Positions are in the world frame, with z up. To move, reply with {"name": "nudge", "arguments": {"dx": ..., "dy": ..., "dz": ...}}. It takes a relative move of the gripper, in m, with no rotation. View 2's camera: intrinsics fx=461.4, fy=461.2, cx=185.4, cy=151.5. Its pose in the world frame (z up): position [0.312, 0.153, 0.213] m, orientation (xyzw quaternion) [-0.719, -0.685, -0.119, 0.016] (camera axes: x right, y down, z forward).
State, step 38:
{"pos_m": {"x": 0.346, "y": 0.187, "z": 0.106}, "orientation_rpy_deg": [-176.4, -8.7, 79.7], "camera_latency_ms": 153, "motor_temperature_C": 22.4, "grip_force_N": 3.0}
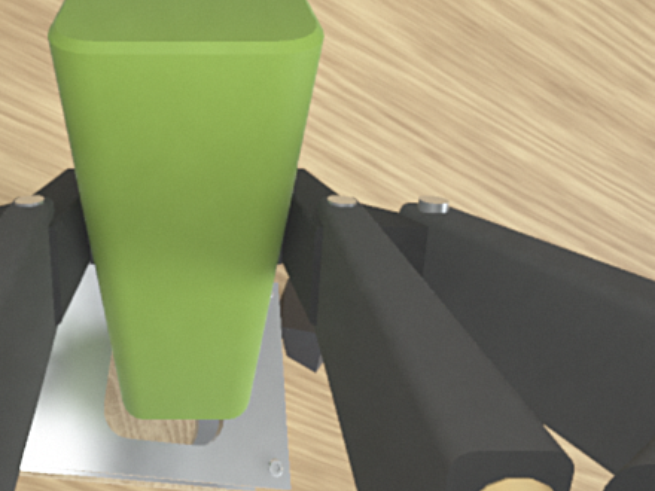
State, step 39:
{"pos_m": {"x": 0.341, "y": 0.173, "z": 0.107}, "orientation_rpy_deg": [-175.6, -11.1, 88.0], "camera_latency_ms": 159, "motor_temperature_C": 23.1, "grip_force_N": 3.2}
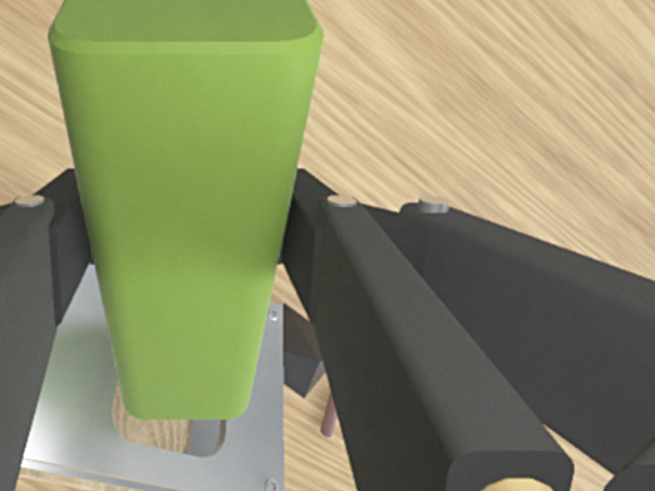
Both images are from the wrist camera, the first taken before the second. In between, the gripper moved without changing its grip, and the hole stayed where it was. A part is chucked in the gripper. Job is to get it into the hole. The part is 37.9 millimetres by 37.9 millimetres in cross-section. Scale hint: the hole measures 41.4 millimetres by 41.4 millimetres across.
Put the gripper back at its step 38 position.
{"name": "nudge", "arguments": {"dx": 0.005, "dy": 0.014, "dz": -0.001}}

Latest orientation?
[-175.6, -11.1, 88.0]
